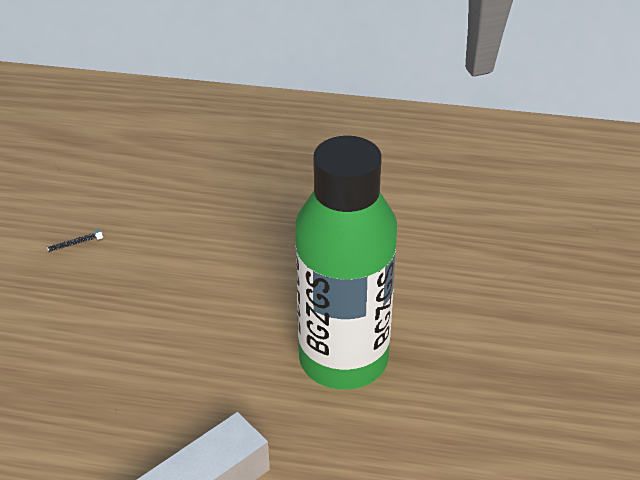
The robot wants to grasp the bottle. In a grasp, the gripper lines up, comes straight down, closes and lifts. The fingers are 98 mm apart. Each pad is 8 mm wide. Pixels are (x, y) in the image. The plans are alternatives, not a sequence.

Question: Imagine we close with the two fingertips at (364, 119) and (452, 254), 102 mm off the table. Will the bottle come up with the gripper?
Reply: No

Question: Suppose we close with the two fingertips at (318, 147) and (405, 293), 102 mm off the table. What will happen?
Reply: It's held firmly, and lifts cleanly.

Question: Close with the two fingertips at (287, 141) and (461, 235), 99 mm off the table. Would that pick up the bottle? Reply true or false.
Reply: false

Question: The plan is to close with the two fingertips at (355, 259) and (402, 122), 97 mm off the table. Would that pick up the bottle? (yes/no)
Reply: no

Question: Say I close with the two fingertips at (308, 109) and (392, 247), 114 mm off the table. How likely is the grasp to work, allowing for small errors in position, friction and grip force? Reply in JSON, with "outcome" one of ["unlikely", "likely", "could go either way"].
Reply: {"outcome": "likely"}
